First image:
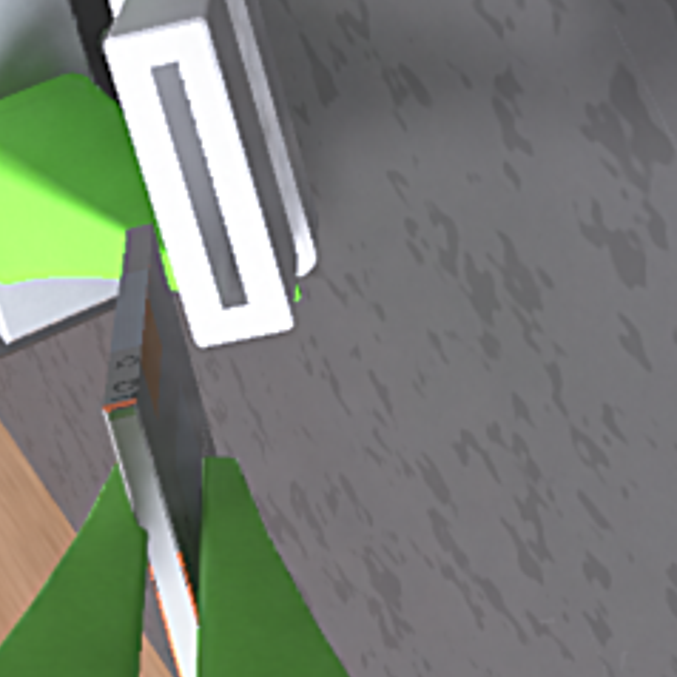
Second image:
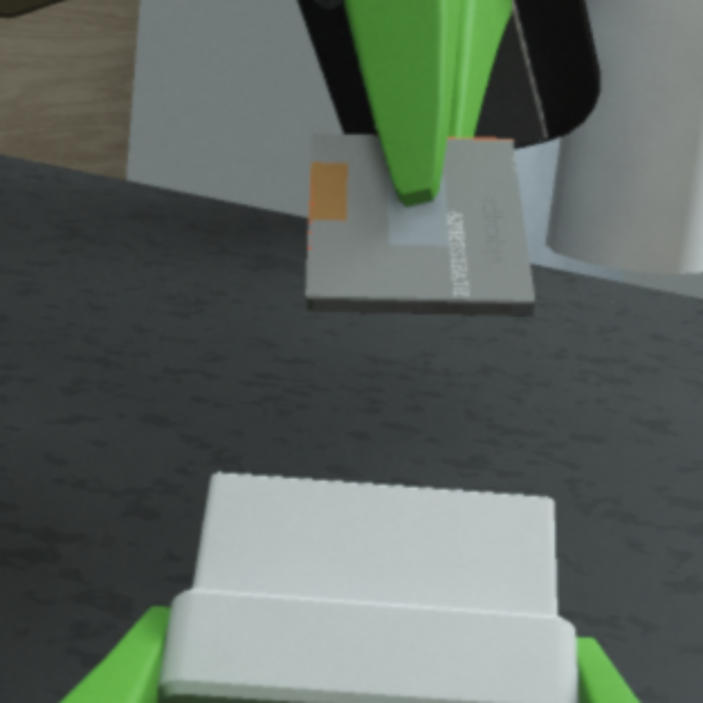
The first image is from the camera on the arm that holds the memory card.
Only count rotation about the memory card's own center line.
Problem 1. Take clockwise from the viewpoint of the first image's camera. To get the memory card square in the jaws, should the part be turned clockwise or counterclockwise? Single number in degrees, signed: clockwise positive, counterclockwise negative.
18

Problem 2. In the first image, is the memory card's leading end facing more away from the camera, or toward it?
away

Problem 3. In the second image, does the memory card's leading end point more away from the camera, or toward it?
toward
